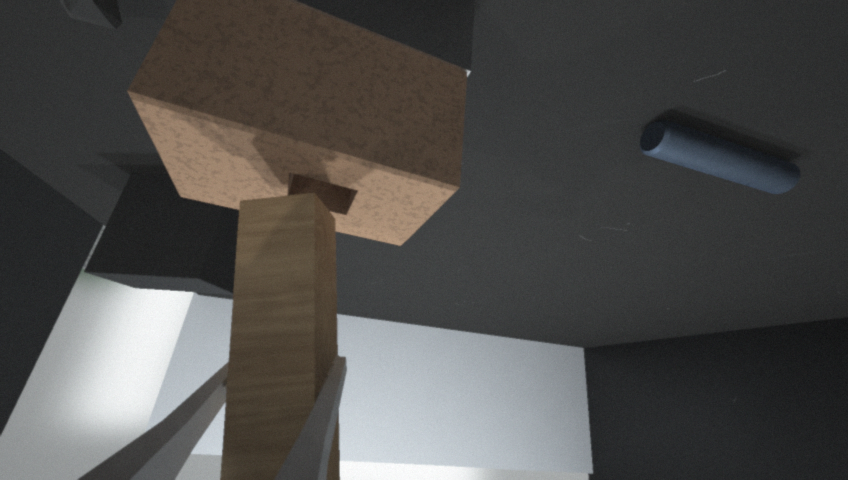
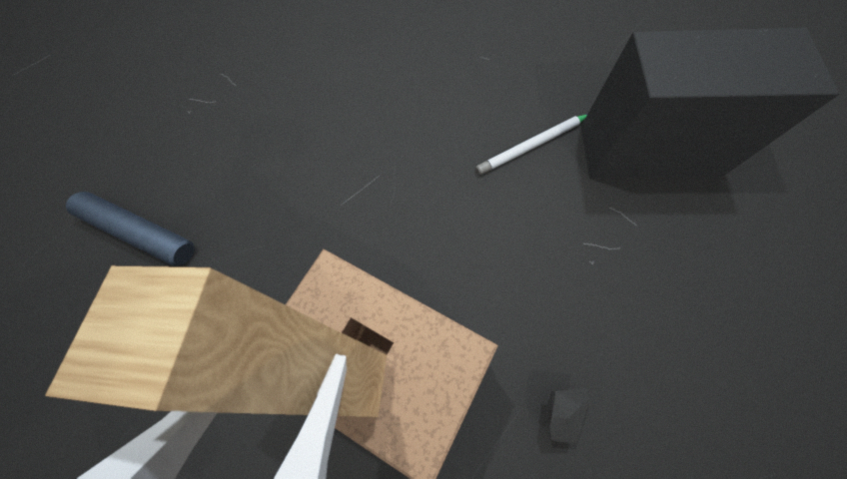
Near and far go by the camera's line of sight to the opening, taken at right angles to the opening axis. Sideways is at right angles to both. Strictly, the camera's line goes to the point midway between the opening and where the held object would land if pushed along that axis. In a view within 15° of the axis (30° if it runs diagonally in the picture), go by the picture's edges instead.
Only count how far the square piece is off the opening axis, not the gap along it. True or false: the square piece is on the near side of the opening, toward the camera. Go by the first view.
True

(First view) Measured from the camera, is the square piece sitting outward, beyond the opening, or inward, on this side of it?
Inward

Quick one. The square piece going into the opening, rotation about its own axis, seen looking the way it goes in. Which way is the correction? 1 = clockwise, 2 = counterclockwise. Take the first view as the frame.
1

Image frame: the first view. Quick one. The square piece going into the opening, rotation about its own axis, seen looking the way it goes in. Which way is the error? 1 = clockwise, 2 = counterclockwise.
2

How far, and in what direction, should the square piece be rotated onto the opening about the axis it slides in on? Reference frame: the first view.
24 degrees clockwise

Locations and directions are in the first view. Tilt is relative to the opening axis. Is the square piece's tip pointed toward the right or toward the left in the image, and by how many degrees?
Toward the left, 12°

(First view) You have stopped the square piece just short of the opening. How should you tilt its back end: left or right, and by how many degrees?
Left, 12°

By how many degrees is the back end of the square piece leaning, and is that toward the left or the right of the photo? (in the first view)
12°, toward the right.

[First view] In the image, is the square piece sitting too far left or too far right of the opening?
Left

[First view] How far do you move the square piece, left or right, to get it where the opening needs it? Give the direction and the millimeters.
8.2 mm right

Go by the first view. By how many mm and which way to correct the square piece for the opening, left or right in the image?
8.2 mm right
